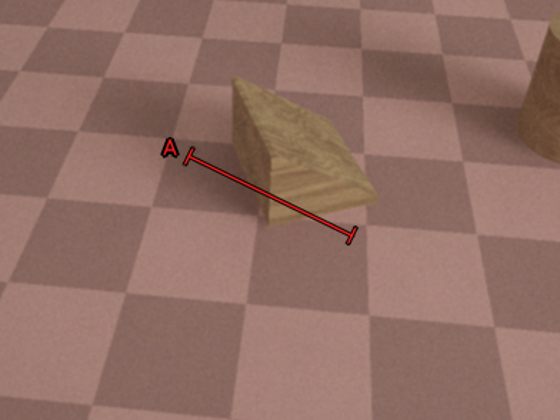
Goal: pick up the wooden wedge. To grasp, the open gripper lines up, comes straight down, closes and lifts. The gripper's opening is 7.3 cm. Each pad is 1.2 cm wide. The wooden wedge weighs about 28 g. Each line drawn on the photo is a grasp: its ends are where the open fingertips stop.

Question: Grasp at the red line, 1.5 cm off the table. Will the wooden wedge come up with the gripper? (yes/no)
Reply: no
